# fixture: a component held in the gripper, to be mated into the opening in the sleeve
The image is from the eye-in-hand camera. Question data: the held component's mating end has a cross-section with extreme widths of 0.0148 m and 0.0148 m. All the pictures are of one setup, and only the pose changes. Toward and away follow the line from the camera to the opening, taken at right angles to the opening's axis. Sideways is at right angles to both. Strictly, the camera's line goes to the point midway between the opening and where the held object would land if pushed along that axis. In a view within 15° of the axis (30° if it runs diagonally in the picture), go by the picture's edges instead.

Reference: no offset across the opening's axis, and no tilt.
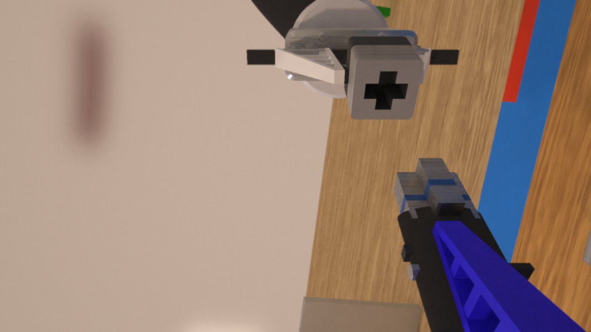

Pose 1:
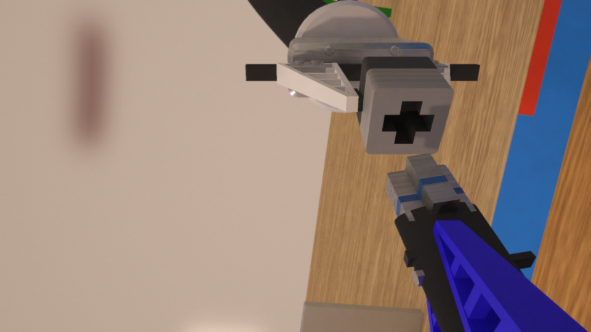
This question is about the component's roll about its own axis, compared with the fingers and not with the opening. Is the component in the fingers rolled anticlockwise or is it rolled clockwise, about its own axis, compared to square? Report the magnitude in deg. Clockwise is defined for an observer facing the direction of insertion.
anticlockwise, 6 degrees
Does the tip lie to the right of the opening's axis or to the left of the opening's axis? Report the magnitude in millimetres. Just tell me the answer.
left, 4.0 mm
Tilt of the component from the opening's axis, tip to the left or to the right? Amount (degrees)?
left, 5 degrees
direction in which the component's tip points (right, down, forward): [-0.12, -0.63, 0.77]

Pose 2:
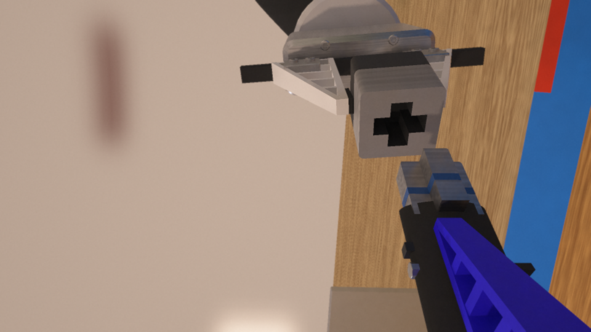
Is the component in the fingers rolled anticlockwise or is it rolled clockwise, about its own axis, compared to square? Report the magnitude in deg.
0 degrees
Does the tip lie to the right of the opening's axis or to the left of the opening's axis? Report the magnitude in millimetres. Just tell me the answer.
right, 2.4 mm
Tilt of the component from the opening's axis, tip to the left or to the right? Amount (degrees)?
right, 3 degrees
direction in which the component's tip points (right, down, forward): [0.01, -0.70, 0.71]

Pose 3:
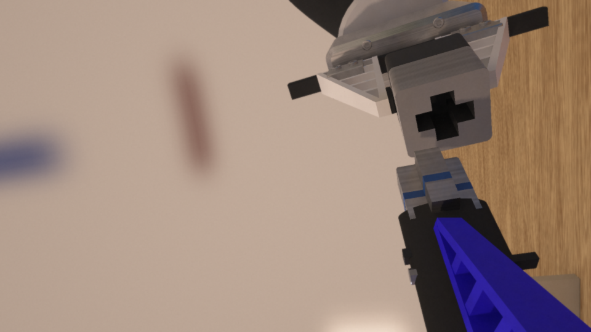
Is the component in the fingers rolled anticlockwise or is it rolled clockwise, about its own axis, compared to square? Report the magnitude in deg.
anticlockwise, 15 degrees
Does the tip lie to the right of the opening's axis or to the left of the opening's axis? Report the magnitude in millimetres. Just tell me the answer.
left, 8.9 mm
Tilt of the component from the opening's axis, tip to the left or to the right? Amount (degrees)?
left, 1 degree
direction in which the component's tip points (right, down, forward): [0.00, -0.69, 0.73]
